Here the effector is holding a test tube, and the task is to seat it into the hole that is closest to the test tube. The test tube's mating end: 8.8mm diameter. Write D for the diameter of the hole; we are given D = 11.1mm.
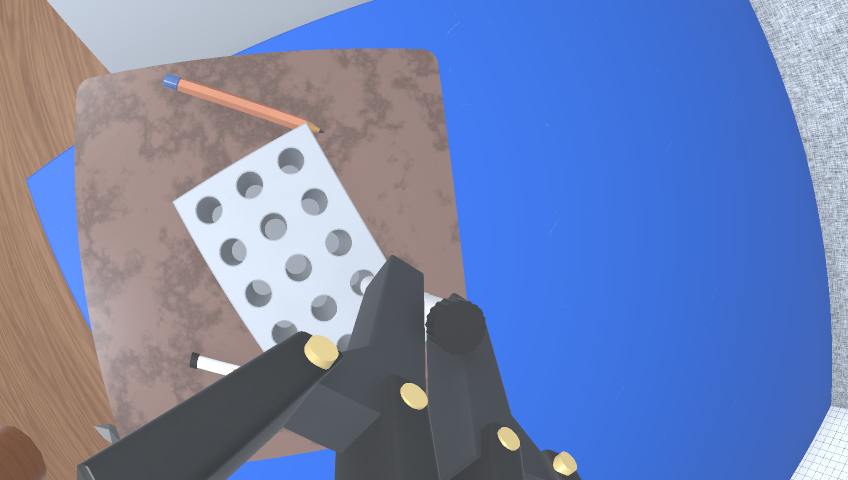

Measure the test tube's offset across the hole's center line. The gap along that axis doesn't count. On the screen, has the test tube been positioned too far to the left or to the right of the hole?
It has been positioned too far to the right.

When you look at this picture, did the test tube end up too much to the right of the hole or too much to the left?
right

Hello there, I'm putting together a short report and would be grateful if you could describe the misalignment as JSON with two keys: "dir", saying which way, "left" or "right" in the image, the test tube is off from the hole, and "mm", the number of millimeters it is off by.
{"dir": "right", "mm": 0.7}
